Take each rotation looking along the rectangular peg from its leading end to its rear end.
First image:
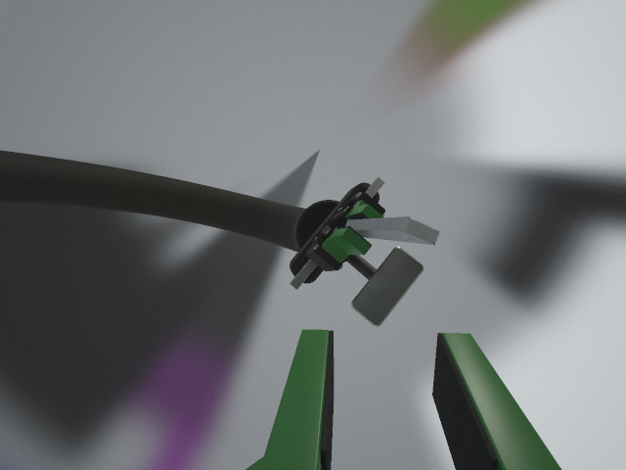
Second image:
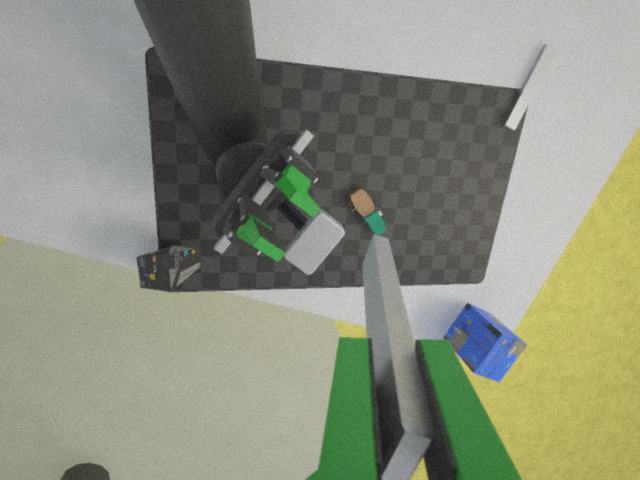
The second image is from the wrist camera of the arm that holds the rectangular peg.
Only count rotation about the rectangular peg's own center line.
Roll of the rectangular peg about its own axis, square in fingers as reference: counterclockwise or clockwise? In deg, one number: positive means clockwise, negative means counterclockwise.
-18
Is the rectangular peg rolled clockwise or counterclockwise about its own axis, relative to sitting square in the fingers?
counterclockwise
